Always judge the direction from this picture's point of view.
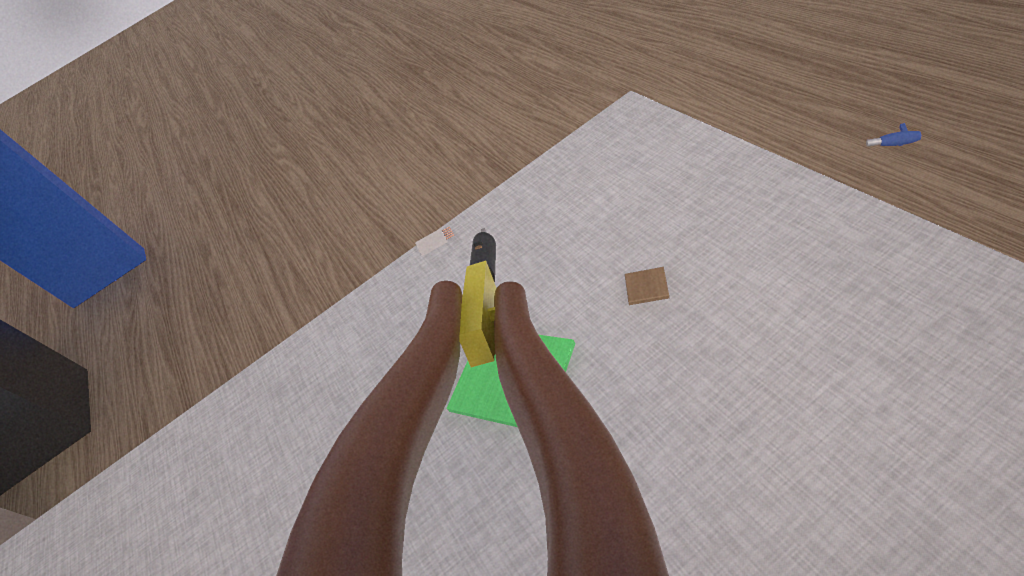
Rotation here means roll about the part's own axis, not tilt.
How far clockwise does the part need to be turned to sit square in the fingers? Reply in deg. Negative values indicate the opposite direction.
20
